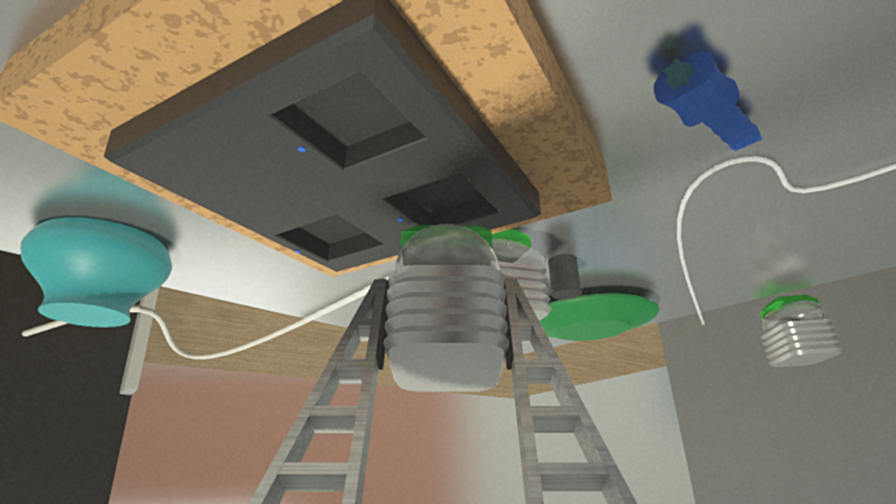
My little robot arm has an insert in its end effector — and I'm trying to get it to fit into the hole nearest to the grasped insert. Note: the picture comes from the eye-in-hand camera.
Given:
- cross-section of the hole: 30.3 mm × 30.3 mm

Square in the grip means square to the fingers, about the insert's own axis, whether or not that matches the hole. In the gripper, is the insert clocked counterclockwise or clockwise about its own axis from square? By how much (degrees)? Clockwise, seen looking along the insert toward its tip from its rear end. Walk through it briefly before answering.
Across its tip, its midline runs from (418, 241) to (476, 241)
Square in the fingers, that would run from (418, 241) to (476, 241)
So it's rolled about 0°
Answer: 0 degrees
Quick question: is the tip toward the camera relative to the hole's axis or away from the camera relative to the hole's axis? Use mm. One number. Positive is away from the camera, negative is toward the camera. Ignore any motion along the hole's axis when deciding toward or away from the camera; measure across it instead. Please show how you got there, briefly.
Tip at (447, 241), hole at (443, 205)
Gap along the axis ≈ 13.5 mm
Pushed straight in, it lands at (445, 208)
Its miss has a component of 2.8 px away from the camera
Scale that way ≈ 1.38 px/mm
Offset = 2.8 / 1.38 = 2.0 mm
Answer: 2.0
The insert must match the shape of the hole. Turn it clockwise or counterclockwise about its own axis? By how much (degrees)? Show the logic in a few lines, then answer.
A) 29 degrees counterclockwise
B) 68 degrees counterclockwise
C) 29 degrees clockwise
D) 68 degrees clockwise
Across its tip, its midline runs from (418, 241) to (476, 241)
Matched to the hole, that would run from (422, 249) to (473, 234)
So it's rolled about 29° clockwise
Answer: A
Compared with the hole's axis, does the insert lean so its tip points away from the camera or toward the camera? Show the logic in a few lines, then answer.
If it were straight, the insert would be seen about 64° from end-on
It's seen about 57° from end-on
Its rear end leans 64 - 57 = 7° toward the camera, so its tip points away from the camera
Answer: away
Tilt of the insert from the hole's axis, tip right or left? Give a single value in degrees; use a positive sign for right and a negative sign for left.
2
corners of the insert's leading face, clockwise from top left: (416, 225), (477, 225), (475, 257), (419, 257)
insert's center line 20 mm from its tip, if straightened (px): (449, 295)
